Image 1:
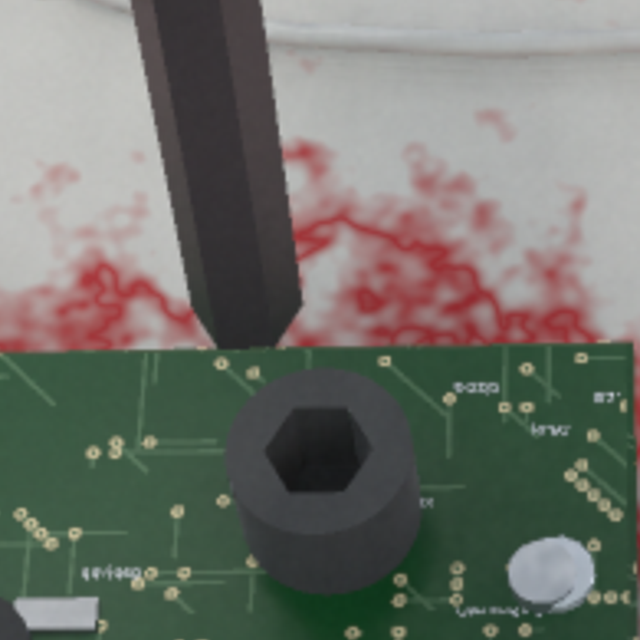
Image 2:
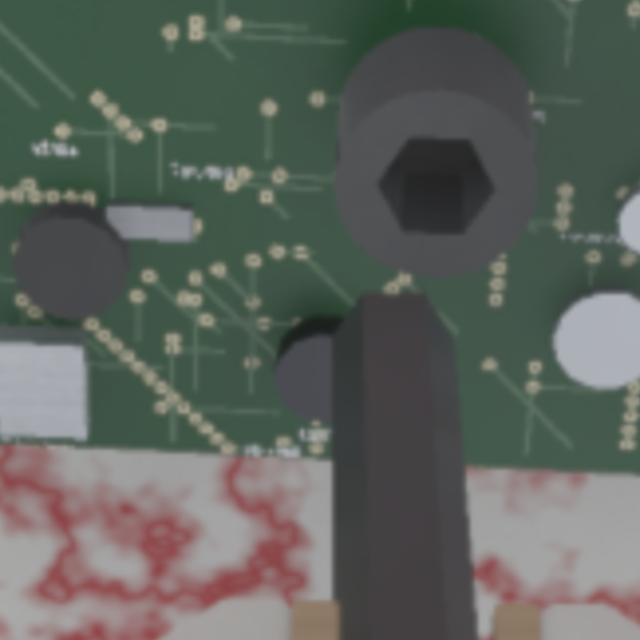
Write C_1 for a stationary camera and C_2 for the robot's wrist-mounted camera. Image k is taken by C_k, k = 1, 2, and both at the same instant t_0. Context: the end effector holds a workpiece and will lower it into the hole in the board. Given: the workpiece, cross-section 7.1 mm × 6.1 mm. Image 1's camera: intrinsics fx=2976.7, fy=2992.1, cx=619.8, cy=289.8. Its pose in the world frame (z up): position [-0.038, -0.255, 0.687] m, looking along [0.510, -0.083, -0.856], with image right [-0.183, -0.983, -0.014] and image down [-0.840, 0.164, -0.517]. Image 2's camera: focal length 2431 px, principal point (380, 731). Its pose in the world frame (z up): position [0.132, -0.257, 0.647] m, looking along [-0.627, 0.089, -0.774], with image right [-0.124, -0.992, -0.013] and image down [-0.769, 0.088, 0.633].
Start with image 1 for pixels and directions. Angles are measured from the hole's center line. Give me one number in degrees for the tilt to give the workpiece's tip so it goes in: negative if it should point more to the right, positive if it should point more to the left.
-1.9°

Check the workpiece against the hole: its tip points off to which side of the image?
Left

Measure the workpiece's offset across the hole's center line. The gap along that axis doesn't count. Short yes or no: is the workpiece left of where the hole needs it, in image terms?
Yes

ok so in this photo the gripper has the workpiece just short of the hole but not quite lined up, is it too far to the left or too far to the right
too far to the left
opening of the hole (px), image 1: (318, 449)
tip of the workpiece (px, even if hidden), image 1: (248, 311)
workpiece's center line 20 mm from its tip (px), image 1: (217, 127)
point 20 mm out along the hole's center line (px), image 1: (286, 299)
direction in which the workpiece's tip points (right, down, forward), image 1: [-0.02, 0.53, 0.85]
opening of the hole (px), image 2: (436, 186)
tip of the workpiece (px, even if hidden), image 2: (392, 336)
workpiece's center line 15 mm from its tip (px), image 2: (398, 477)
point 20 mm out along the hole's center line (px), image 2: (437, 349)
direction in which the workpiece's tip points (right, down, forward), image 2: [-0.02, -0.62, 0.79]
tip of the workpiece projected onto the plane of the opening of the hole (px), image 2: (395, 184)
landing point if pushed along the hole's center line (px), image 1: (281, 450)

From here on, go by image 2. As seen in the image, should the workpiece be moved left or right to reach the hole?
Right

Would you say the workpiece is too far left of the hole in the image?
Yes
